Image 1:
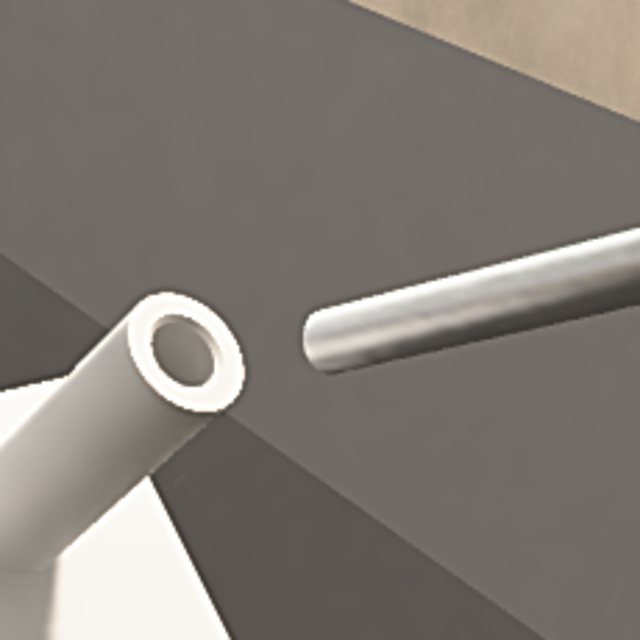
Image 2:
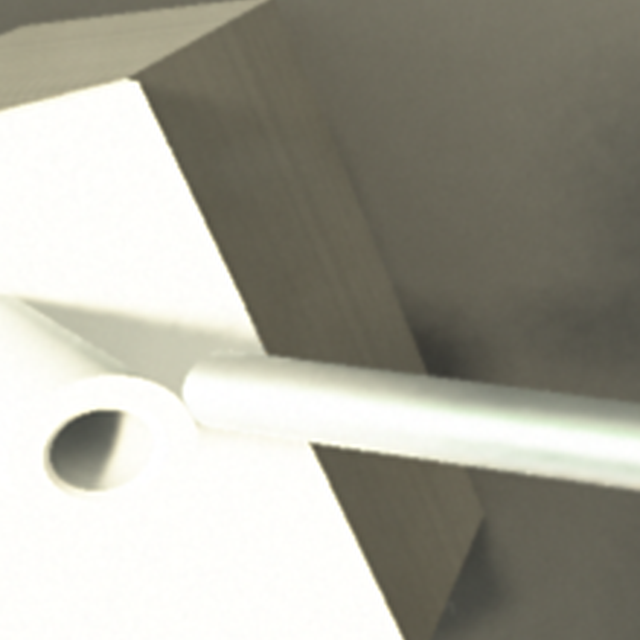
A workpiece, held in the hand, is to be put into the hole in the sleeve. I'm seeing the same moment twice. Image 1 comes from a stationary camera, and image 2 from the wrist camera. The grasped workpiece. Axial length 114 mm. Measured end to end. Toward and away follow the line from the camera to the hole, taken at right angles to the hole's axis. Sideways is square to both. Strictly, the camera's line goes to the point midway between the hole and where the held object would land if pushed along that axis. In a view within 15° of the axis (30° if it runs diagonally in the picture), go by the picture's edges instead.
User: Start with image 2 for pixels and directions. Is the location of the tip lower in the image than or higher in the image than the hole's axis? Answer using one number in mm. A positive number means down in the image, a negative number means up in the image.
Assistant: -6.7
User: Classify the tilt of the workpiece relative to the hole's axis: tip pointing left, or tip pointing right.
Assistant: left
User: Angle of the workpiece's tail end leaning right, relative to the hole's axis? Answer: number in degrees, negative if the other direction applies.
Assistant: 20
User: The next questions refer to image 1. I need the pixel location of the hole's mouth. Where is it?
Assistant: (186, 351)
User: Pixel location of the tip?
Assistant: (328, 342)
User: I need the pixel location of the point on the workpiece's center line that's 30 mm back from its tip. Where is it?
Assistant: (562, 285)
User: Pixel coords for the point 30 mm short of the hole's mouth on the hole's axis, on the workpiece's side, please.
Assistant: (364, 182)
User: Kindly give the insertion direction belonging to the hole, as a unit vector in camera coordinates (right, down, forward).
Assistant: [-0.50, 0.44, 0.74]
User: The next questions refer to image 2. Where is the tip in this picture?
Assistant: (221, 388)
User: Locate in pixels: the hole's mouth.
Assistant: (106, 452)
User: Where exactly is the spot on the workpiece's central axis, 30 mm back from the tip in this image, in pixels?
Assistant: (543, 433)
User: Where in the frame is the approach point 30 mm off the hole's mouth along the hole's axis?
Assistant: (265, 568)
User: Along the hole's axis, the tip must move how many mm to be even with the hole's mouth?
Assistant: 11.6 mm
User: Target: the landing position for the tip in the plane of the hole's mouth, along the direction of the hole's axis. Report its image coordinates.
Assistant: (163, 355)
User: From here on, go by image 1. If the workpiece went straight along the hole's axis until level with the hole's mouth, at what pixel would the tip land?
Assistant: (261, 401)
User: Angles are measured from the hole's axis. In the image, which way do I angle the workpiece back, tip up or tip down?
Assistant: Tip down
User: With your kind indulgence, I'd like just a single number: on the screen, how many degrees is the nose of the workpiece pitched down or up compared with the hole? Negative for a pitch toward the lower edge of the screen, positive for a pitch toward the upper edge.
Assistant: +18°
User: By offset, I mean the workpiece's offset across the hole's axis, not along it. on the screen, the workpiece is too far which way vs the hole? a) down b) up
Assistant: a
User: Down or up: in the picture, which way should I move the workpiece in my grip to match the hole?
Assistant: up
